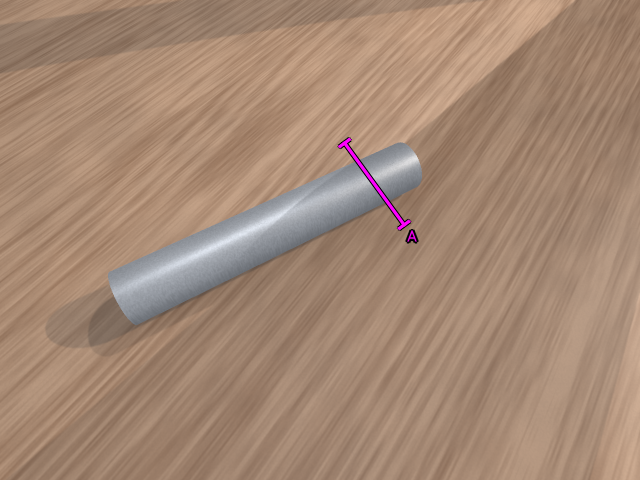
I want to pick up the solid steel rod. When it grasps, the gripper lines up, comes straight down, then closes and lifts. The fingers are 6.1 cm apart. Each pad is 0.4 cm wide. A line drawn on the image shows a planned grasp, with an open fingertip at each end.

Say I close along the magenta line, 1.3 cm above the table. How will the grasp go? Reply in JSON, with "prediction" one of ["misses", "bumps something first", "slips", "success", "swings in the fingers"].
{"prediction": "swings in the fingers"}
